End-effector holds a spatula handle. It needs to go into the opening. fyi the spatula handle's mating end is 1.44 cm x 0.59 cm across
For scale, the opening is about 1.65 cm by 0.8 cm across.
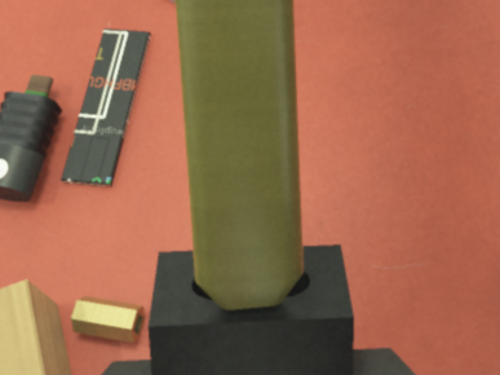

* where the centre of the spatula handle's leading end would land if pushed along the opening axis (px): [251, 307]
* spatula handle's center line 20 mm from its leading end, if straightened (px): [247, 167]
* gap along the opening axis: 0.9 mm
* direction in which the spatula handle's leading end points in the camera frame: [0.03, 0.96, 0.28]
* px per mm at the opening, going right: 7.2
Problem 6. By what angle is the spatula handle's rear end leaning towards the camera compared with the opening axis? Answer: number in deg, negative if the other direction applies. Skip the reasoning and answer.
-5.4
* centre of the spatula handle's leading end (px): [251, 301]
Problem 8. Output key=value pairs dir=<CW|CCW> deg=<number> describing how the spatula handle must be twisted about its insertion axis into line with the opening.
dir=CW deg=3.2
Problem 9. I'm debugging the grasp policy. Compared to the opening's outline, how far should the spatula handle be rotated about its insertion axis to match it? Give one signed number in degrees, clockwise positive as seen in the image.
3.2°
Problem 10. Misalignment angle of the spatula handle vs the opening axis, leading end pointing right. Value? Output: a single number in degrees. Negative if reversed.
1.4
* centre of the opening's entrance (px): [251, 282]
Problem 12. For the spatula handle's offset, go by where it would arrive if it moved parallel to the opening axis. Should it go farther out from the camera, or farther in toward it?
Farther out from the camera, 5.9 mm.
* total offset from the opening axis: 5.9 mm
